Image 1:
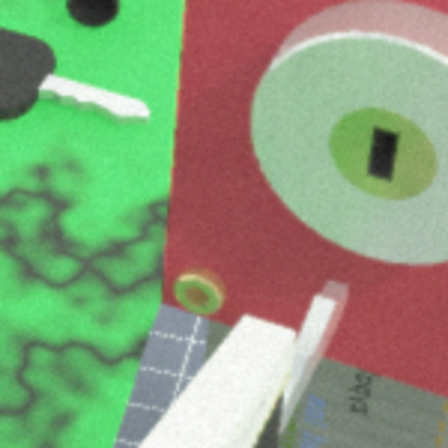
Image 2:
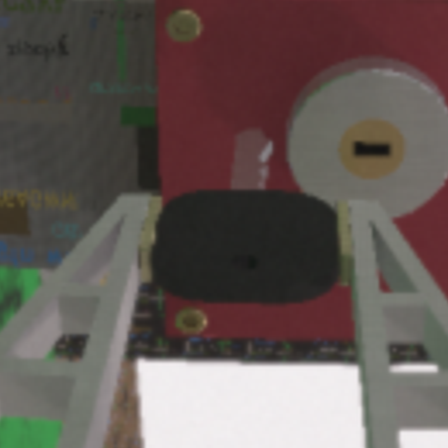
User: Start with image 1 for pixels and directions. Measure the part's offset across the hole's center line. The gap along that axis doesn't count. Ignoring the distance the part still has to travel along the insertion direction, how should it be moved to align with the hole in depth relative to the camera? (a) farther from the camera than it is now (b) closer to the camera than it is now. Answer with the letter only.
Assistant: b
